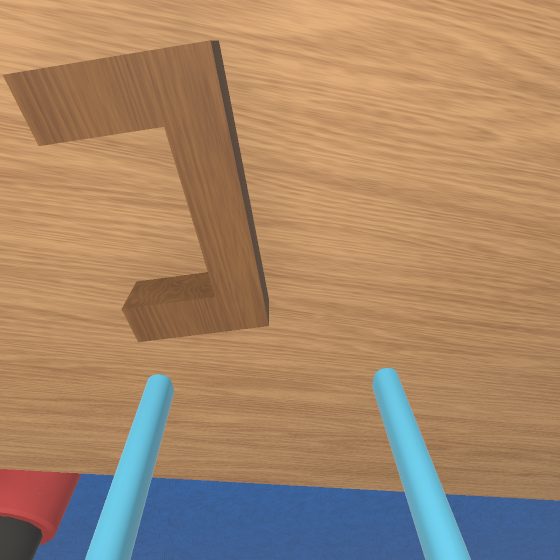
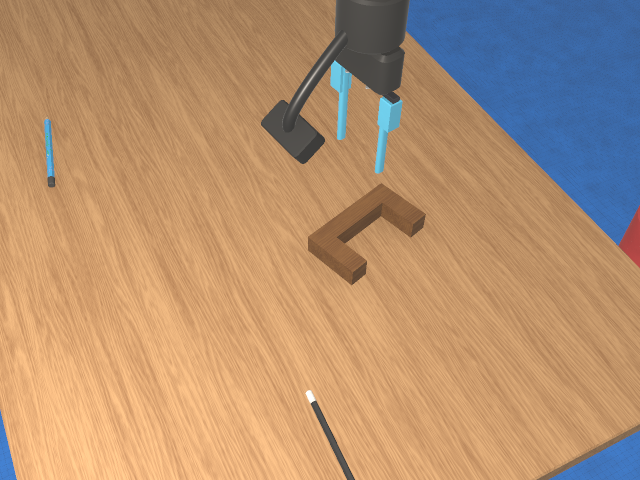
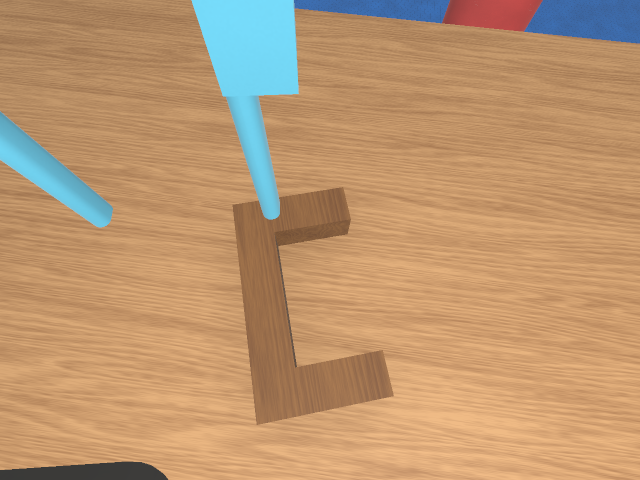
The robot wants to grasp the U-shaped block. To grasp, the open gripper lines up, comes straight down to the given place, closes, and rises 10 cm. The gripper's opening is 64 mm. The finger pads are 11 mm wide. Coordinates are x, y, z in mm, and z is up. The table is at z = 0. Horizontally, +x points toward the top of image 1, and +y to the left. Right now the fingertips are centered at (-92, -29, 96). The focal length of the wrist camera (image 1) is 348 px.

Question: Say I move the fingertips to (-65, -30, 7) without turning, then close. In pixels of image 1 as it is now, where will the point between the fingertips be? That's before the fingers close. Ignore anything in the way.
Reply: (271, 196)

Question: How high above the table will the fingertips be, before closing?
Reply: 7 mm

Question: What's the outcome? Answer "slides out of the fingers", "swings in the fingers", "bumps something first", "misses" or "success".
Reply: bumps something first
